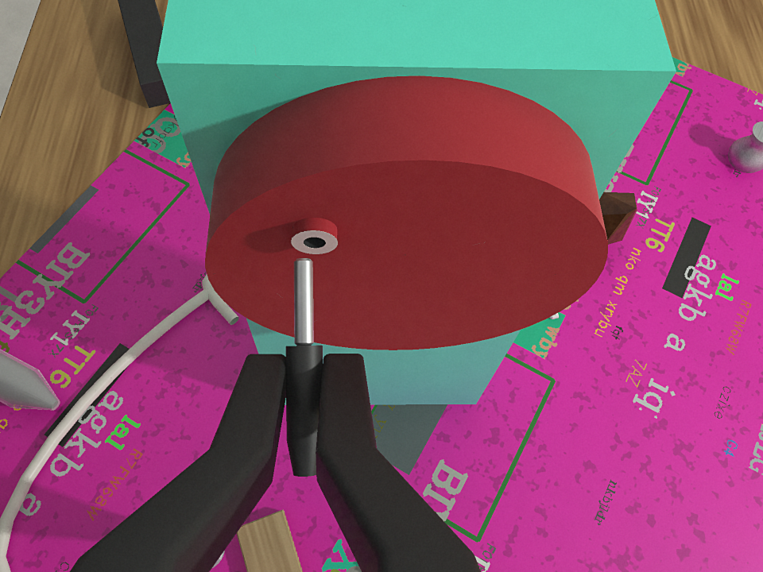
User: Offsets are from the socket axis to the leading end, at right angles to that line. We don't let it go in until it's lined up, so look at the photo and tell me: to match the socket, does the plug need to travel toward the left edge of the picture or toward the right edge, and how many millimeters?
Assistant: Toward the right edge, 2.3 mm
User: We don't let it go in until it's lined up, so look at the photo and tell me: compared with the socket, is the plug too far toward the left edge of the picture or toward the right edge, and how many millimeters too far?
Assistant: Toward the left edge, 2.3 mm
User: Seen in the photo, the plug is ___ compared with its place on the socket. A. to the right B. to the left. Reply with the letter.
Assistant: B
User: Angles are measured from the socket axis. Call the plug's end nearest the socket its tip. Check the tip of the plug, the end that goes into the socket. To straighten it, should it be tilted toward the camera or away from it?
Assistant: Away from it
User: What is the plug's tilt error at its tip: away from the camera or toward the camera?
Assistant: The tip is off by 20° toward the camera.
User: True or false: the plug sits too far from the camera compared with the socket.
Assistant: False
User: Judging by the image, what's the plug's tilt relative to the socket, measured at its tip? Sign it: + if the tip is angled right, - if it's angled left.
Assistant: -3°
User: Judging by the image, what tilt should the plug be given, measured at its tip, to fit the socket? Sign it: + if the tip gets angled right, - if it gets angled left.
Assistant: 3°
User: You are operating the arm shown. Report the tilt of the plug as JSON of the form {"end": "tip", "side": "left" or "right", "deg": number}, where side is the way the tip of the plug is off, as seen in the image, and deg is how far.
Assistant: {"end": "tip", "side": "left", "deg": 3}
